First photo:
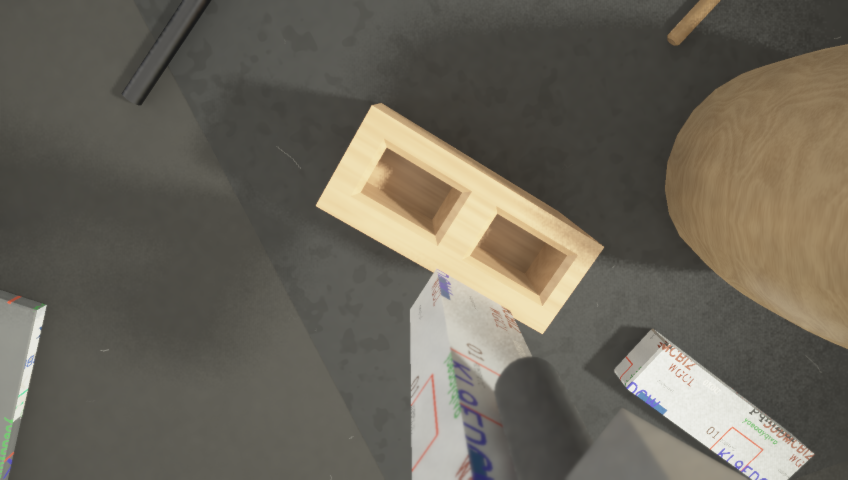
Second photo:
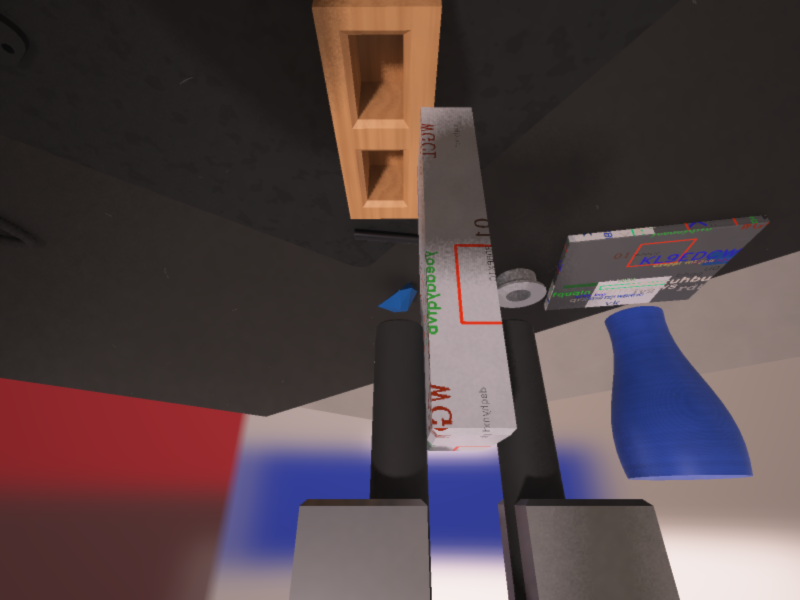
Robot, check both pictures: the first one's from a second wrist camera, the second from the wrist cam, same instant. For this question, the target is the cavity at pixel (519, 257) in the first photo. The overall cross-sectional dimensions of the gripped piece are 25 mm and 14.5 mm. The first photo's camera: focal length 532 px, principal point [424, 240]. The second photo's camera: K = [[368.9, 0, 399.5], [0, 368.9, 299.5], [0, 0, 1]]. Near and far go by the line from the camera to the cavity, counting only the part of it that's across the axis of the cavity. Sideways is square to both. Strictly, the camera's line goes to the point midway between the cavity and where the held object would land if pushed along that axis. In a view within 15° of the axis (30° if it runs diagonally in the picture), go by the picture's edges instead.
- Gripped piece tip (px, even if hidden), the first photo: [460, 308]
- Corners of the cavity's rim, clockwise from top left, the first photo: [498, 214], [569, 257], [540, 298], [470, 257]
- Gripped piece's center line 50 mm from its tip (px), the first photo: [484, 406]
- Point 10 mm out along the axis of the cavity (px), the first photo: [526, 267]
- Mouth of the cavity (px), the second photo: [378, 85]
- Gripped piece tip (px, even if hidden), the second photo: [441, 142]
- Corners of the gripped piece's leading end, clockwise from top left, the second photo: [423, 108], [467, 108], [456, 171], [420, 171]
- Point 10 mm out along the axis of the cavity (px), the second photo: [377, 105]
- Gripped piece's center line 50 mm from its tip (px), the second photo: [451, 276]
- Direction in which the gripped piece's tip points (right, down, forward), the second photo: [0.00, -0.88, 0.48]
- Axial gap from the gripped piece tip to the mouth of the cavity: 12.7 mm
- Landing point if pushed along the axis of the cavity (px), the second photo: [439, 116]
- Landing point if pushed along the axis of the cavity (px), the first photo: [456, 293]
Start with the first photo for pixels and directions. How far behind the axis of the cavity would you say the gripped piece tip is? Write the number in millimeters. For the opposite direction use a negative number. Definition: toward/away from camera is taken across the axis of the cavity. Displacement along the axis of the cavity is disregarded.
+2.7
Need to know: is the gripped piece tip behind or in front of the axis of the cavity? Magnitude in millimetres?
Behind, 2.7 mm
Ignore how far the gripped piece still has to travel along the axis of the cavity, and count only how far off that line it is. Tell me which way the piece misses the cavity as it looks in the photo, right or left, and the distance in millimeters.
Left, 22.4 millimeters
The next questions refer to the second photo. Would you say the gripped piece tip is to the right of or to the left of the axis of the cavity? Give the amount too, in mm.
Right, 19.5 mm
